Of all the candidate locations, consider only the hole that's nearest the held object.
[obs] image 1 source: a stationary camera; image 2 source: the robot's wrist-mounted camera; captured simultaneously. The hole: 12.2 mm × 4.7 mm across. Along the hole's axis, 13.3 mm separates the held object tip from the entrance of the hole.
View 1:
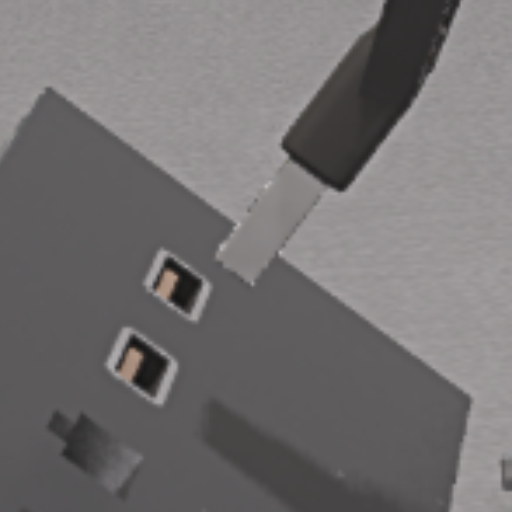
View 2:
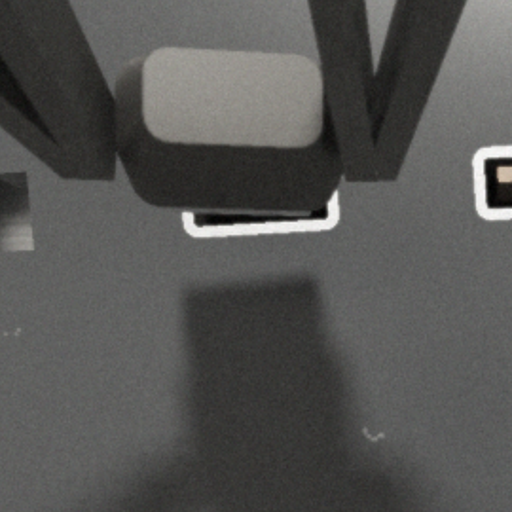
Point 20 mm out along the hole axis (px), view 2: [217, 154]
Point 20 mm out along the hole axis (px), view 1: [267, 205]
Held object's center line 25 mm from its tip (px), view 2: [234, 115]
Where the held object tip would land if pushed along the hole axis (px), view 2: [261, 211]
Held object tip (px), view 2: [234, 186]
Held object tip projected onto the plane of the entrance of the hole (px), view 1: [153, 373]
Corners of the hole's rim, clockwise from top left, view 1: [131, 332], [170, 361], [154, 400], [113, 370]
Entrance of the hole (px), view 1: [142, 365]
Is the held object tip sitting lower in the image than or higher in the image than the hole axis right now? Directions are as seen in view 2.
Lower
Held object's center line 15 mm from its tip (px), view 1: [332, 140]
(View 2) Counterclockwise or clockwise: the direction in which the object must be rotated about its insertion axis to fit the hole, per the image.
counterclockwise
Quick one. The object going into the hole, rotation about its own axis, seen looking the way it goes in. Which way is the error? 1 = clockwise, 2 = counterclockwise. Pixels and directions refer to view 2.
1
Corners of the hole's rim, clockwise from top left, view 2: [189, 174], [325, 167], [329, 219], [194, 227]
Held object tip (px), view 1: [236, 267]
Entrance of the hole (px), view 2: [259, 197]
